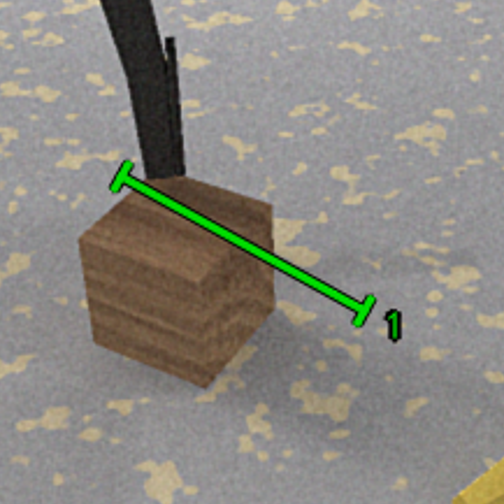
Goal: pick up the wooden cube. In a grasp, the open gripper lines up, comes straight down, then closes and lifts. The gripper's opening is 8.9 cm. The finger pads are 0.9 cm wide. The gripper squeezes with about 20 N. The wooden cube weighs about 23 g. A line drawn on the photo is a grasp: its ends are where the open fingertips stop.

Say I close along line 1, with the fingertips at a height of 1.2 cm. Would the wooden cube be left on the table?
Yes.
